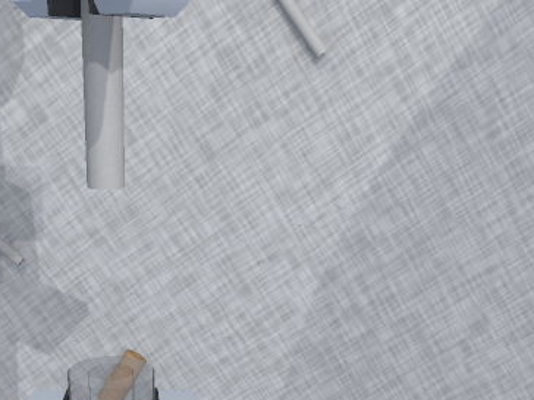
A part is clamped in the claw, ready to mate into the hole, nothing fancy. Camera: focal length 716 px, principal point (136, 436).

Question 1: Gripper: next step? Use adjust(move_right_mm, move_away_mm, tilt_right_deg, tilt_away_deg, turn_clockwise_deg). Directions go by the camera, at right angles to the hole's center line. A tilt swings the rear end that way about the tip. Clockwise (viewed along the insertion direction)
adjust(0.1, -0.1, 0, 0, 0)
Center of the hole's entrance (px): (111, 371)
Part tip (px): (105, 186)
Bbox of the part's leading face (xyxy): [87, 184, 124, 189]
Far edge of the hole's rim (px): (110, 363)
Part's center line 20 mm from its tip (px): (102, 33)
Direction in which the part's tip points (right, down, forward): [0.01, 0.89, 0.46]
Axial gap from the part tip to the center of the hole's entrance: 29.6 mm
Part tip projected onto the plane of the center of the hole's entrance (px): (110, 371)
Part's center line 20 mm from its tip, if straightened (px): (102, 33)
